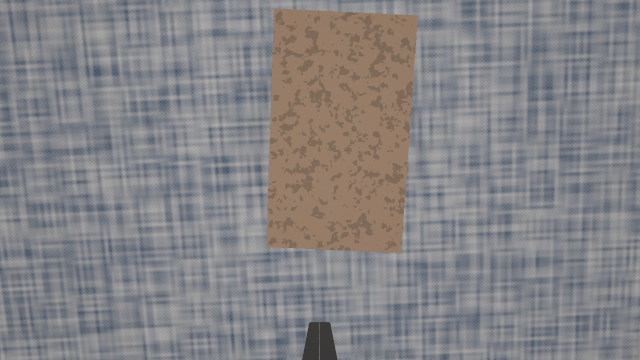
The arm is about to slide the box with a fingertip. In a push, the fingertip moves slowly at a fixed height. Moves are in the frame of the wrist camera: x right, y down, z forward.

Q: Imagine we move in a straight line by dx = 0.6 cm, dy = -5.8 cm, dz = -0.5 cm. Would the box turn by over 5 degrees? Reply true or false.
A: false
